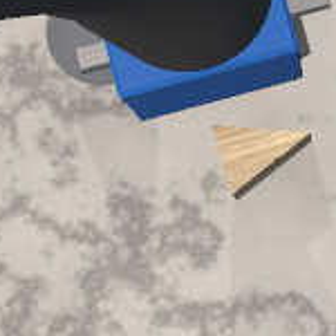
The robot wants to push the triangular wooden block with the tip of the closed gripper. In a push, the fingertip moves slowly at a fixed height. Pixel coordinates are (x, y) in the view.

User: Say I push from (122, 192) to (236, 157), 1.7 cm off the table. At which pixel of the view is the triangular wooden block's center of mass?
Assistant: (253, 154)

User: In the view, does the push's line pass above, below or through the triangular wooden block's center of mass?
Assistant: Through it

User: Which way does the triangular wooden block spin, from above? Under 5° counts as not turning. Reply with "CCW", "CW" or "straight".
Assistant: straight
